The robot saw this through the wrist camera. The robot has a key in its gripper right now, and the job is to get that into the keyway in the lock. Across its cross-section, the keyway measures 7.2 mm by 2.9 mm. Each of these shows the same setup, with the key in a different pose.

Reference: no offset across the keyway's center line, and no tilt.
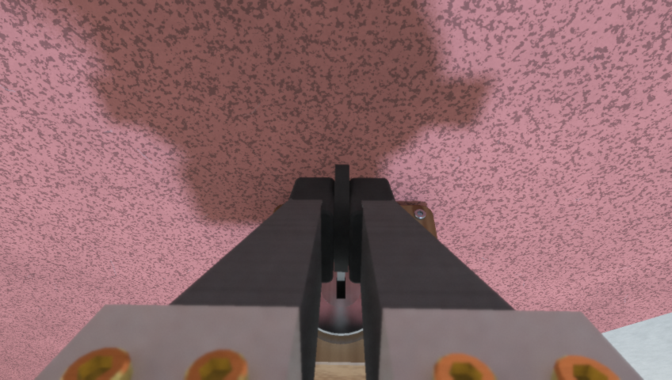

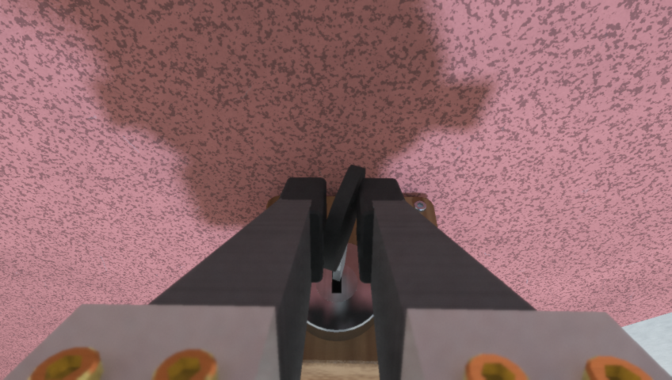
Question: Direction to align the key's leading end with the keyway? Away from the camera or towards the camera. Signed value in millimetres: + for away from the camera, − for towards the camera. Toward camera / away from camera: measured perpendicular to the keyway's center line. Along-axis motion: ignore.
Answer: -1.4
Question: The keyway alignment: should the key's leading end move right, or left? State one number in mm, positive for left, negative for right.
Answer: 0.1
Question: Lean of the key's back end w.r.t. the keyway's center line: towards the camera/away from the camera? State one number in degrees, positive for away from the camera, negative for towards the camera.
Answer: 0
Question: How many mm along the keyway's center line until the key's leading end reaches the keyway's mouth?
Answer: 0.2 mm

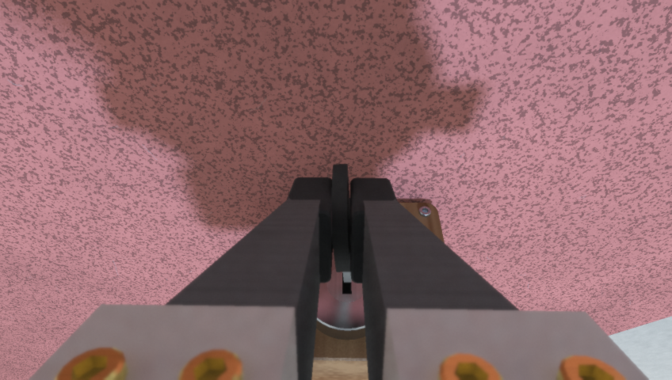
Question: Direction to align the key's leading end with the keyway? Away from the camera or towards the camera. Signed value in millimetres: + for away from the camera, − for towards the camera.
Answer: 1.4
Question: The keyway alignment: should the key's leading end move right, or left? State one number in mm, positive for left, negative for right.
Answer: 0.2
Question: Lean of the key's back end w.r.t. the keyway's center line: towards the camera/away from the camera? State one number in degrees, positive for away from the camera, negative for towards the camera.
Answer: 0
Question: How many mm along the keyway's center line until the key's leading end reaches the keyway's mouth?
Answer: 5.5 mm
